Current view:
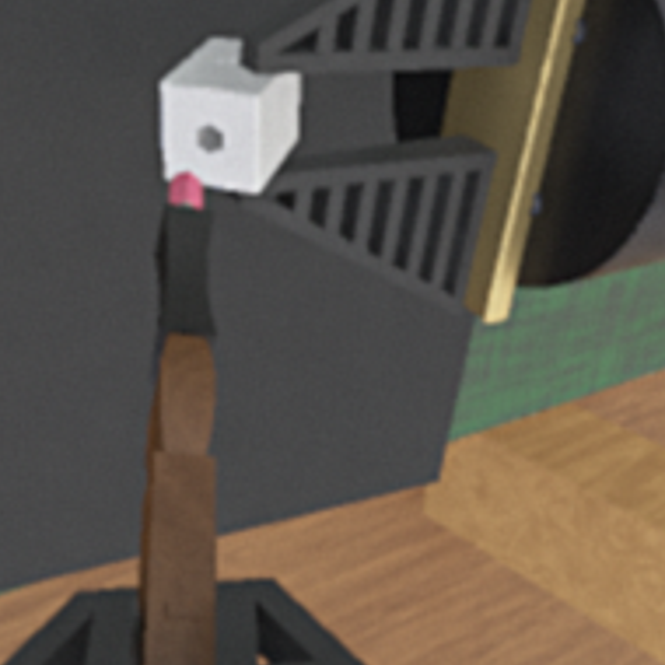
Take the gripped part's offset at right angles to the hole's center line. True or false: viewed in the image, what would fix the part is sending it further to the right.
False
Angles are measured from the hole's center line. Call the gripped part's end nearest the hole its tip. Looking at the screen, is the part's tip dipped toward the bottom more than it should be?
No
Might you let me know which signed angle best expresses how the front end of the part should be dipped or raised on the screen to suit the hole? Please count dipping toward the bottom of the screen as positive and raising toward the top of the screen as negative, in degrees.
+9°
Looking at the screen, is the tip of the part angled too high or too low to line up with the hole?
Too high
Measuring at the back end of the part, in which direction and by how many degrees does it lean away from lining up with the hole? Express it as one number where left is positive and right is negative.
-19°
